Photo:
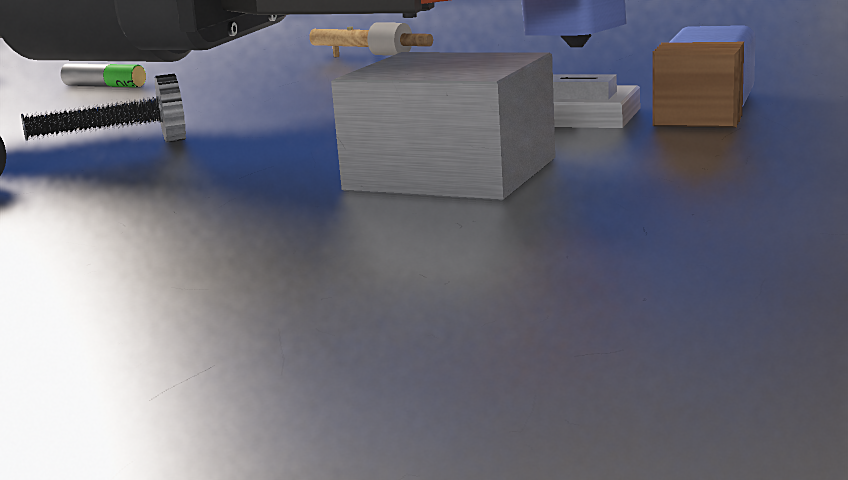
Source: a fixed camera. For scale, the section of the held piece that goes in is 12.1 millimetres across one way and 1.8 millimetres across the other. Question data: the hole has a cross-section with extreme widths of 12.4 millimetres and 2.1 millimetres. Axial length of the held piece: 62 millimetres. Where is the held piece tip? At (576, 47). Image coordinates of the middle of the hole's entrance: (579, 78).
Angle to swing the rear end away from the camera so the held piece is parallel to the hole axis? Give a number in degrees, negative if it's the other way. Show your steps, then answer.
If it were straight, the held piece would be seen about 81° from end-on
It's seen about 82° from end-on
Its rear end leans 82 - 81 = 1° away from the camera, so its lower end points towards the camera
Answer: -1

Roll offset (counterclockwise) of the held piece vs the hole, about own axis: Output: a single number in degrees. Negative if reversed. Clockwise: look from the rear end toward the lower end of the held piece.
-22

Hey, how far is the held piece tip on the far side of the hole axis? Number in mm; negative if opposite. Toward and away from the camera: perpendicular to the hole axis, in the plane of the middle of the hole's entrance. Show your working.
Lower end at (576, 47), hole at (579, 78)
Gap along the axis ≈ 12.7 mm
Pushed straight in, it lands at (577, 84)
Its miss has a component of 6.6 px towards the camera
Scale that way ≈ 0.56 px/mm
Offset = 6.6 / 0.56 = 11.8 mm
Answer: -11.8

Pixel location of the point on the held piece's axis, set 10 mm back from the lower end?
(574, 16)

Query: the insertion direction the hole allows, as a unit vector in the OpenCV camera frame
[0.07, 0.94, 0.32]

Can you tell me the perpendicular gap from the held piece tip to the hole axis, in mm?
11.7
